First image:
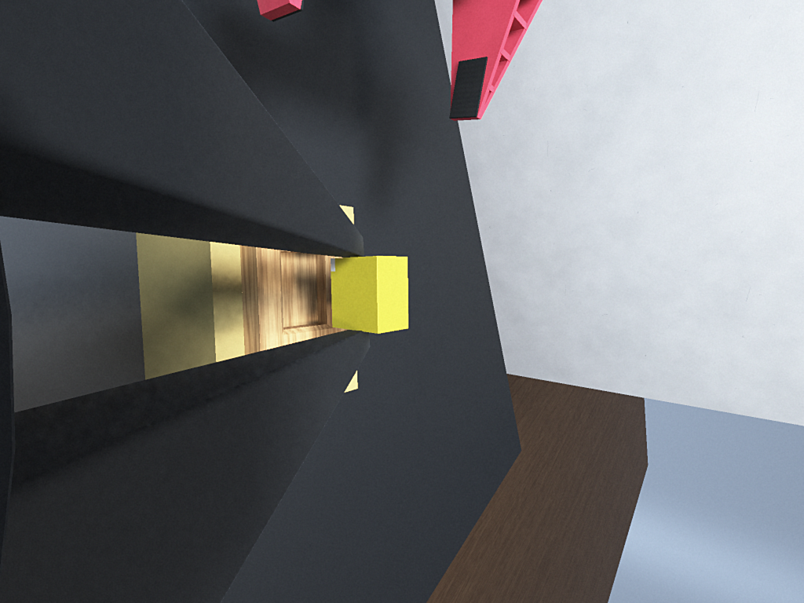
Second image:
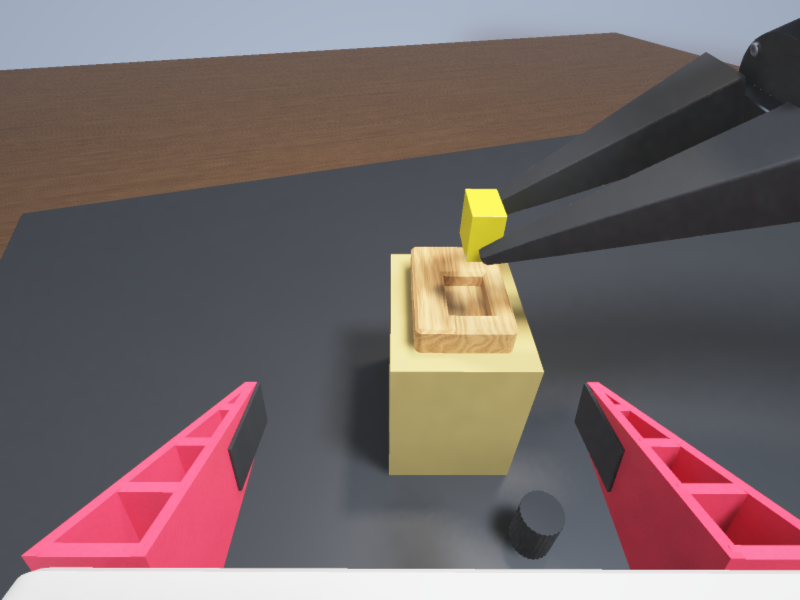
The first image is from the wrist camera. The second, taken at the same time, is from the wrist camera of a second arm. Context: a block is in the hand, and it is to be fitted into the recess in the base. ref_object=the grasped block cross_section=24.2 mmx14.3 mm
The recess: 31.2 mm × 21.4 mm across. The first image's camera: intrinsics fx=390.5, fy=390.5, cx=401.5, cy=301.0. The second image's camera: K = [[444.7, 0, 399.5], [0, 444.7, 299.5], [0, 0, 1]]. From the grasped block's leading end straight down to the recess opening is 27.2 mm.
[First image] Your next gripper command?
It's lined up and straight, so guide it straight in.
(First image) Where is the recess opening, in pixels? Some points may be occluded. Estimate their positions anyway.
x=307, y=289
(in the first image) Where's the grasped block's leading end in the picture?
x=347, y=292
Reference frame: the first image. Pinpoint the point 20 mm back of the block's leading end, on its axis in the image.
x=386, y=293
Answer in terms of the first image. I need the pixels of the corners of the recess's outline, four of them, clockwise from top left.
x=283, y=251, x=327, y=252, x=329, y=324, x=286, y=330
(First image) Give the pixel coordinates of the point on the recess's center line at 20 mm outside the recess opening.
x=338, y=290
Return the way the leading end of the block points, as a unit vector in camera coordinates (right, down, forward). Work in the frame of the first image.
[-0.74, -0.04, 0.67]
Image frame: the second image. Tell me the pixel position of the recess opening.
x=467, y=292
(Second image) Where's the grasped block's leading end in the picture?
x=477, y=247
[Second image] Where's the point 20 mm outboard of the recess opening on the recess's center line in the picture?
x=472, y=260
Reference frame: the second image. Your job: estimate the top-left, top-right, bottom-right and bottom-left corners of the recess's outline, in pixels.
x=443, y=273, x=483, y=273, x=493, y=313, x=448, y=313
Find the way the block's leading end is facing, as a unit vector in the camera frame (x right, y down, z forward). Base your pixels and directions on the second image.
[-0.03, 0.76, 0.65]
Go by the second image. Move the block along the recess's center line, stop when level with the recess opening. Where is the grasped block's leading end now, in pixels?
x=470, y=292
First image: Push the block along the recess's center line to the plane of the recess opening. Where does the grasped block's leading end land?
x=304, y=290
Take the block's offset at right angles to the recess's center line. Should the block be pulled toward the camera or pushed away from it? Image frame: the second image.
pulled
